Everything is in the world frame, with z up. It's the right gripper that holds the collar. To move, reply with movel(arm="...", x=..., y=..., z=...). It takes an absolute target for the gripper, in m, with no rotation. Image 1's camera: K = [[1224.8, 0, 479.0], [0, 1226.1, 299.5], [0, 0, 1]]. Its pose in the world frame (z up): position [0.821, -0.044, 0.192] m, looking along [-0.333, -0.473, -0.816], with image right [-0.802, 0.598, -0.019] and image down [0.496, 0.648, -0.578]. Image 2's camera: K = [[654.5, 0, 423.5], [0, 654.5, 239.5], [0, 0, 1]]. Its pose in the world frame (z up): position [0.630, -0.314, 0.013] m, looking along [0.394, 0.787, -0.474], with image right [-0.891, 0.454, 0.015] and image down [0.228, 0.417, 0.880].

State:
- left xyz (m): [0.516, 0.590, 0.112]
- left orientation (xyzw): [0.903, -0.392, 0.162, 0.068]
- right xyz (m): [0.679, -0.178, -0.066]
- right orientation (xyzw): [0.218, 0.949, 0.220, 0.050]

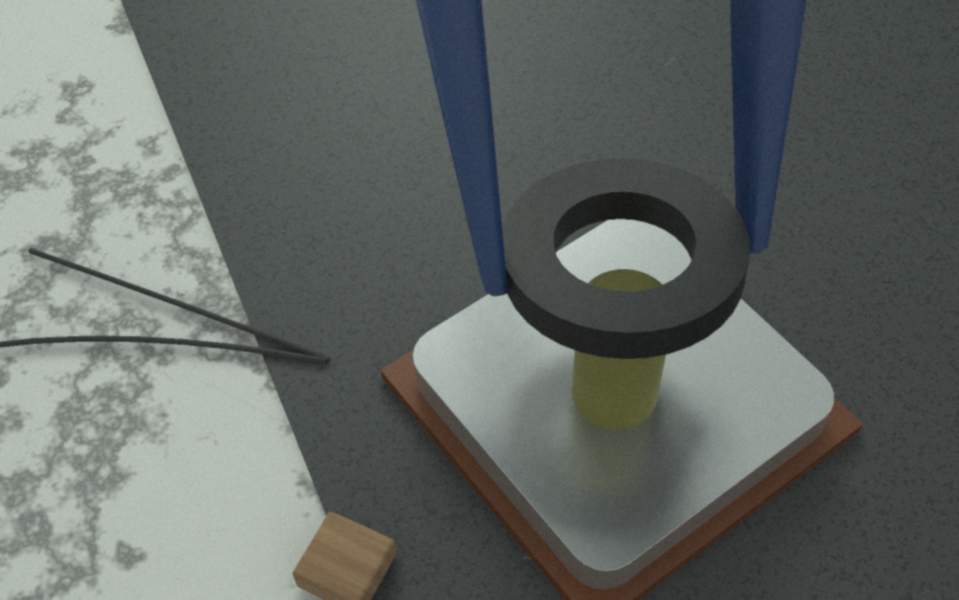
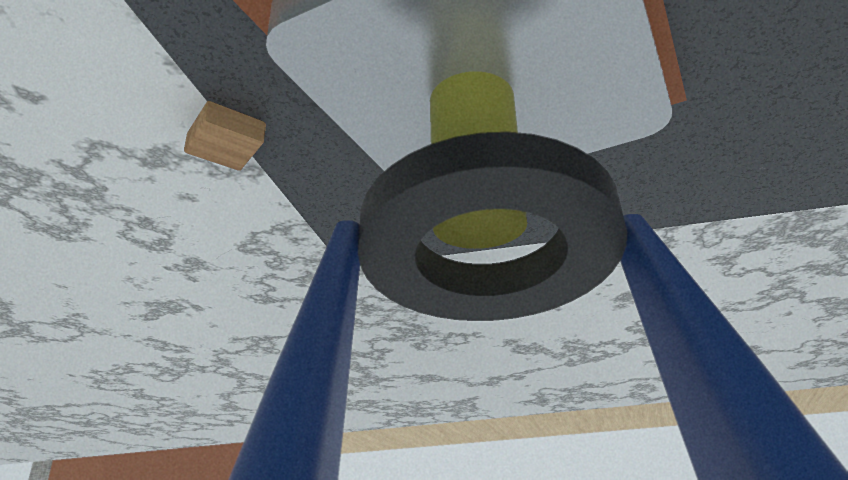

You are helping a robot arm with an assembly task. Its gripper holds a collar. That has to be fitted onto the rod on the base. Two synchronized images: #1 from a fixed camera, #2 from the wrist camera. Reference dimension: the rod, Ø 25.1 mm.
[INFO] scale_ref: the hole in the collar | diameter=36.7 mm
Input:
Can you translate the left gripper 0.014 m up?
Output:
movel(arm="left", x=0.516, y=0.590, z=0.126)
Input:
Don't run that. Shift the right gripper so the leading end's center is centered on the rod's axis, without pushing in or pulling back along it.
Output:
movel(arm="right", x=0.684, y=-0.170, z=-0.066)
